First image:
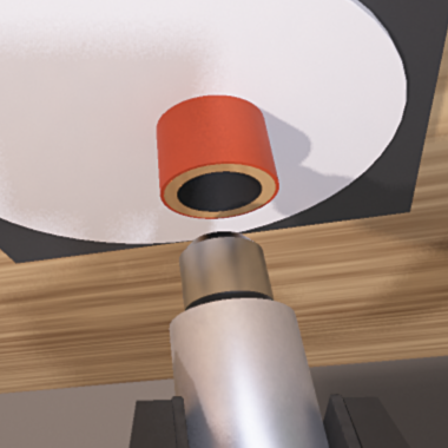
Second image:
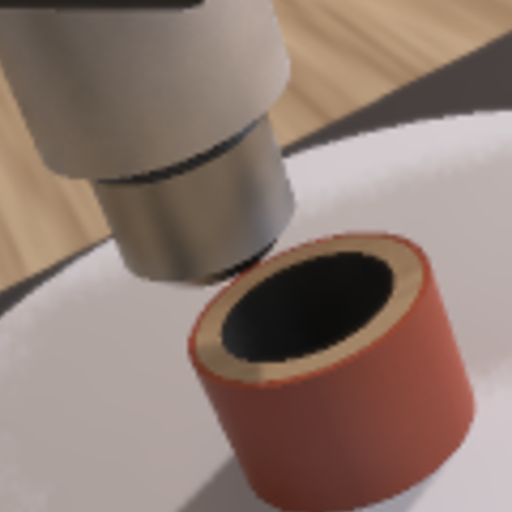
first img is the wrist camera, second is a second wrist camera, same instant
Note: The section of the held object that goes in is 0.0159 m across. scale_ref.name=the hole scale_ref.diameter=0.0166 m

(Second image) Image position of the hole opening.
[306, 306]

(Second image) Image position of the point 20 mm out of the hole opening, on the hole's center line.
[226, 107]

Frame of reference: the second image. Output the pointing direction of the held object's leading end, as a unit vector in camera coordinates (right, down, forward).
[0.31, 0.71, 0.63]

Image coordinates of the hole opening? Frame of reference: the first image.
[219, 192]

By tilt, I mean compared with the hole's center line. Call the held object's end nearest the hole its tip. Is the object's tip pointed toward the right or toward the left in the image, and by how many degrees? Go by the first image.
Toward the left, 2°

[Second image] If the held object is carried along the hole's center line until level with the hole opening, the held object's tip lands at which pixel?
[248, 323]

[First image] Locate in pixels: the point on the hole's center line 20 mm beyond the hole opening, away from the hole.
[235, 302]

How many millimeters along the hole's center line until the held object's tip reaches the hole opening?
7.9 mm

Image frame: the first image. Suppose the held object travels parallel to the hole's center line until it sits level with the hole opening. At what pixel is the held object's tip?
[213, 205]

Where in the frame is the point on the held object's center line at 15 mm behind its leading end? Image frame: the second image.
[159, 96]

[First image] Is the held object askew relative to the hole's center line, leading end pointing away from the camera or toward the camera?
away

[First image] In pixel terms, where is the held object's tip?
[218, 244]

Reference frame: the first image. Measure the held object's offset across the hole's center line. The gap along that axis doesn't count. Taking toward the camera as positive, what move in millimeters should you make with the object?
5.4 mm

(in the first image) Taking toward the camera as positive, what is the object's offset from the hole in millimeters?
-5.4 mm

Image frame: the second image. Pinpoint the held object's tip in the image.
[216, 251]

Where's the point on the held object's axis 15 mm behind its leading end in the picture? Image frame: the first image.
[233, 329]

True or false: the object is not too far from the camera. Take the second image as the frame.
False
